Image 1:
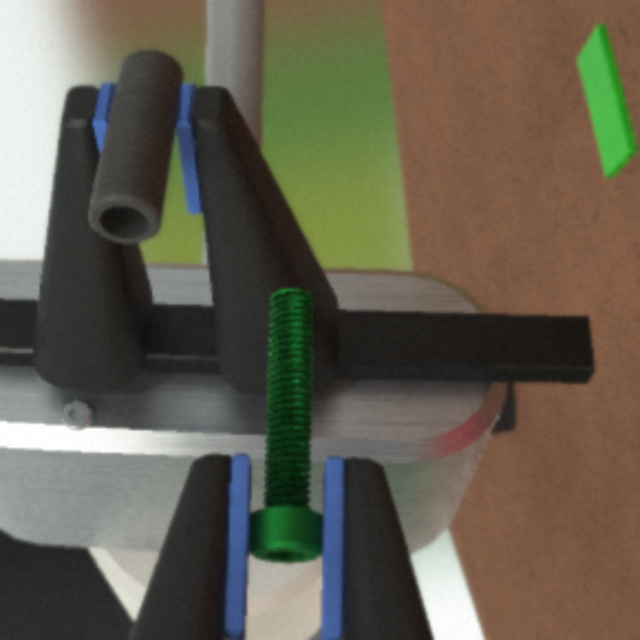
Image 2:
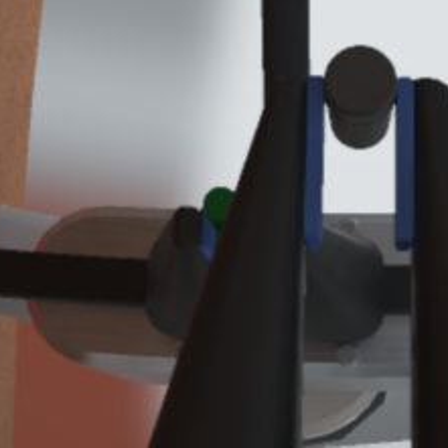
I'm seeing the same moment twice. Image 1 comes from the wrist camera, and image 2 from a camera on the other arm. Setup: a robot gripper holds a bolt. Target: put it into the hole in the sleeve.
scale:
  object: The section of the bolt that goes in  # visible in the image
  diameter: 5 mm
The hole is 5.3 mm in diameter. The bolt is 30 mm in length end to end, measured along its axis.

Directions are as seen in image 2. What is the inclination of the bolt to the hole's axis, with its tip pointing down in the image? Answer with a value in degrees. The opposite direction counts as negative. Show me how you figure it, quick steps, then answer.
Tip at (220, 203)
10 mm back along its center line: (229, 220)
If it were straight, that would be at (230, 210)
The difference has a component of 10.5 px down in the image
At about 7.06 px/mm, that's 10.5 / 7.06 = 1.5 mm
Its rear end leans asin(1.5 / 10) = 9° that way, so its tip points up in the image
Answer: -9
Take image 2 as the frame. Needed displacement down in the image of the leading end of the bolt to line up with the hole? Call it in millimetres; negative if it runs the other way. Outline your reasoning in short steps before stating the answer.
Tip at (220, 203), hole at (359, 120)
Gap along the axis ≈ 0.9 mm
Pushed straight in, it lands at (219, 202)
Its miss has a component of 84.3 px down in the image
Scale that way ≈ 7.61 px/mm
Offset = 84.3 / 7.61 = 11.1 mm
Answer: -11.1
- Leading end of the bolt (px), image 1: (292, 297)
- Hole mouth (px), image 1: (124, 222)
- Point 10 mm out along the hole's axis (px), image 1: (110, 298)
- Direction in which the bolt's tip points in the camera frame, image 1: [0.03, -0.88, 0.48]
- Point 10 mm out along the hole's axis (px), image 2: (359, 133)
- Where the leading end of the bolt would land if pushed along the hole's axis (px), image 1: (292, 291)
